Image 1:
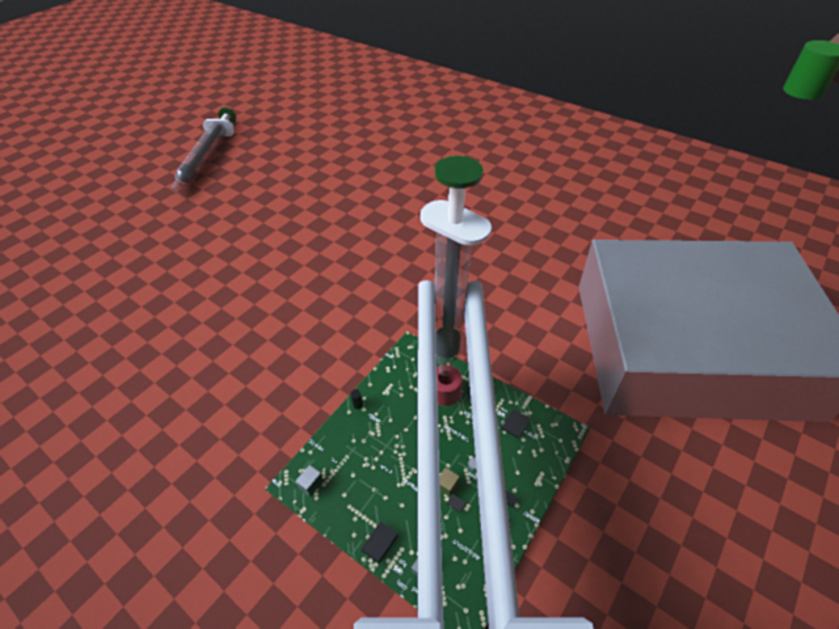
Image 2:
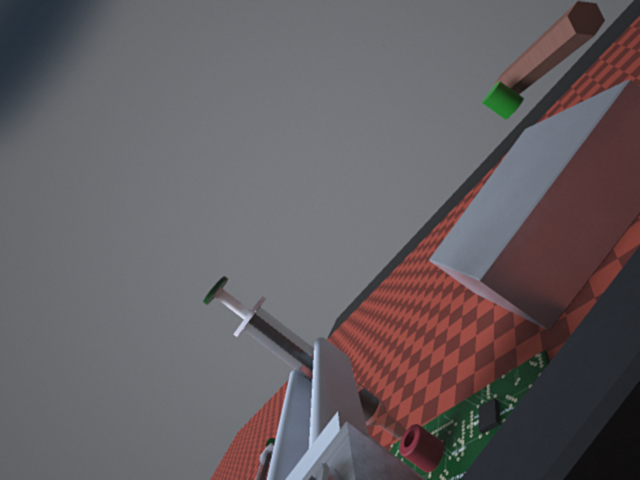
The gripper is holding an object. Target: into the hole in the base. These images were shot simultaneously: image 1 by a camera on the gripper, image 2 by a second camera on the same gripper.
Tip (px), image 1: (445, 370)
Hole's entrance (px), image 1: (446, 377)
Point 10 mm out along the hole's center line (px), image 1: (446, 361)
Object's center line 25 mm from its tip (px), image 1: (448, 326)
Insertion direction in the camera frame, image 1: [0.04, 0.66, 0.75]
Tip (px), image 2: (402, 433)
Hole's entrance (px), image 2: (409, 438)
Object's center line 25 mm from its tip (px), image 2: (345, 390)
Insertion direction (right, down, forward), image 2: [0.81, 0.58, 0.00]
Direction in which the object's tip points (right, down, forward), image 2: [0.79, 0.61, 0.00]
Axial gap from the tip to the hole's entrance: 2.4 mm
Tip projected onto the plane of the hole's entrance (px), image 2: (407, 437)
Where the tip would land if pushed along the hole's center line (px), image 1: (445, 374)

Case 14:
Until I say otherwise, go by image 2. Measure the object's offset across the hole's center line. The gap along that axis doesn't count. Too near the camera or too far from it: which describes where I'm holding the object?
Too far from it.
